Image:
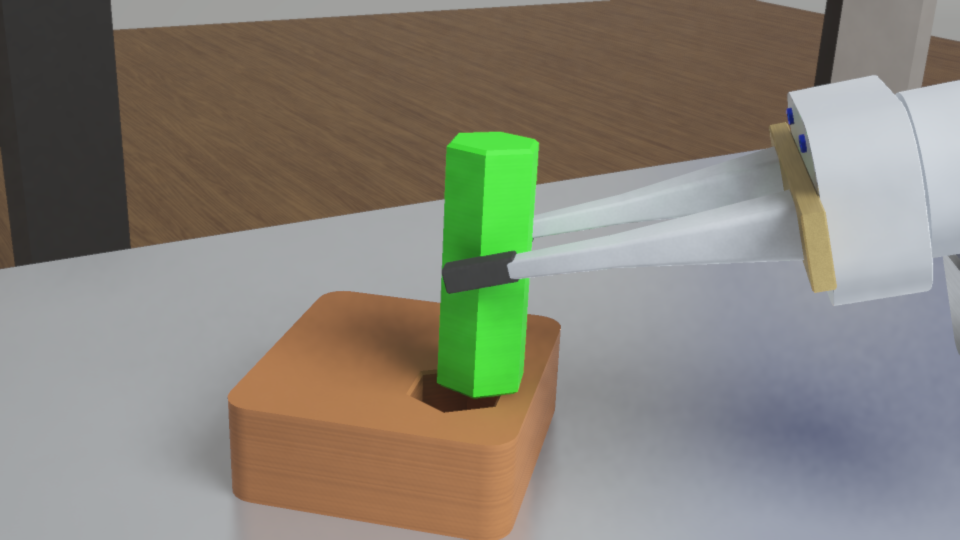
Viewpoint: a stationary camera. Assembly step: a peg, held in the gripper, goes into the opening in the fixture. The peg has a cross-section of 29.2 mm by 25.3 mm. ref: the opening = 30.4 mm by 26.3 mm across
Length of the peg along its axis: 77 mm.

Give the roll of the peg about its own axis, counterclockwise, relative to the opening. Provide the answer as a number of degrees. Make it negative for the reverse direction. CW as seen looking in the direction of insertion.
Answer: +4

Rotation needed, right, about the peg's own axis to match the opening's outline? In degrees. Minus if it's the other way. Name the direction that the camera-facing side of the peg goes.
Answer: -4

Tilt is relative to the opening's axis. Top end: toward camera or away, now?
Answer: away

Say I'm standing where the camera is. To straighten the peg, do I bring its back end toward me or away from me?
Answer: Toward

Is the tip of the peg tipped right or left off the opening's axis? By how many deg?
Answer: left, 1 deg

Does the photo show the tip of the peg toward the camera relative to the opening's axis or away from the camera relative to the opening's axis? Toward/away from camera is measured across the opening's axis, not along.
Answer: away

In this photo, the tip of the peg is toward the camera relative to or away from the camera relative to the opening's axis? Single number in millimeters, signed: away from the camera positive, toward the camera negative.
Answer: +4.0
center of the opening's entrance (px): (457, 388)
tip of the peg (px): (480, 381)
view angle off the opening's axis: 62 deg
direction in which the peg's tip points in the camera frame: [-0.05, 0.94, 0.32]

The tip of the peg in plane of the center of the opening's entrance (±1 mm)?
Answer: yes
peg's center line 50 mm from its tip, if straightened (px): (486, 232)
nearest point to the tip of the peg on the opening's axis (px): (457, 386)
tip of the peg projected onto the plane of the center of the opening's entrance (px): (480, 383)
